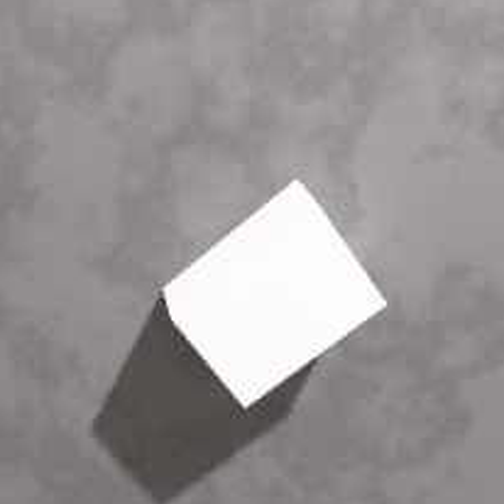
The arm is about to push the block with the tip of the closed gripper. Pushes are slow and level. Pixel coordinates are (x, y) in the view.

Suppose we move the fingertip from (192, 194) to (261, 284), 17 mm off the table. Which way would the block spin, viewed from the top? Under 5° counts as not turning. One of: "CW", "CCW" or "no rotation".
no rotation
